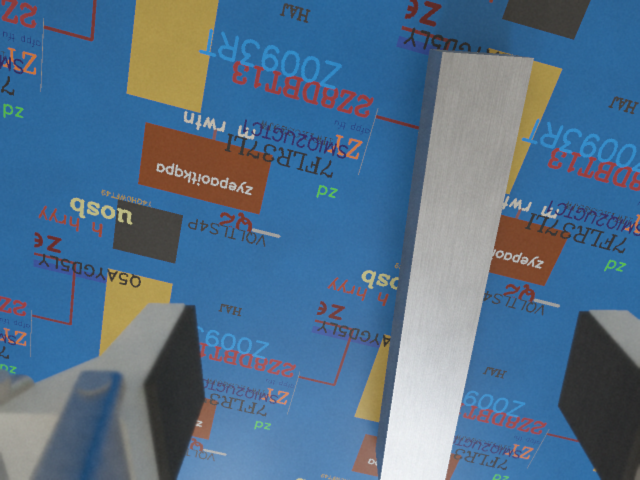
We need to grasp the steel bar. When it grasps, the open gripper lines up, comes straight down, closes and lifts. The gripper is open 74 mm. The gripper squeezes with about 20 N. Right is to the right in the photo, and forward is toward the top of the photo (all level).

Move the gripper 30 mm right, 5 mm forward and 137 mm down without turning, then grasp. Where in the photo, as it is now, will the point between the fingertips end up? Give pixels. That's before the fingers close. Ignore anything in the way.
[425, 165]

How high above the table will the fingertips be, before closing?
14 mm

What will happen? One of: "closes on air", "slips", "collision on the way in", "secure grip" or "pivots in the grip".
pivots in the grip
